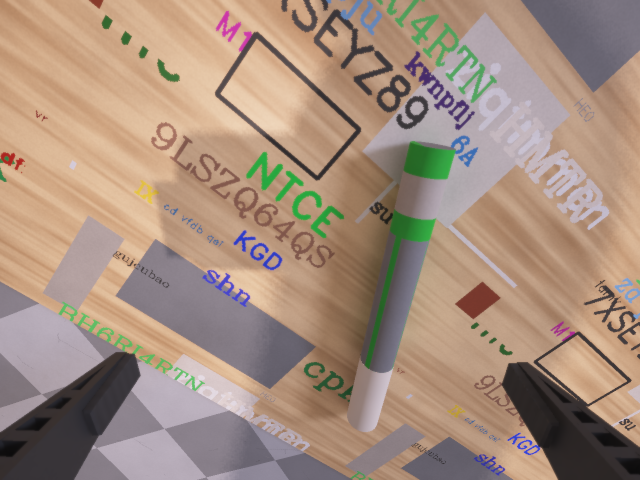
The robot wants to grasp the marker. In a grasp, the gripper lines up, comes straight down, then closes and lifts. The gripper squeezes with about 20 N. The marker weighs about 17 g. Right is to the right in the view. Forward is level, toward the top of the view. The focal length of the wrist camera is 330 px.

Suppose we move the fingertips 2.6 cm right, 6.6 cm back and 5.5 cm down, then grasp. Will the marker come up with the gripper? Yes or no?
Yes
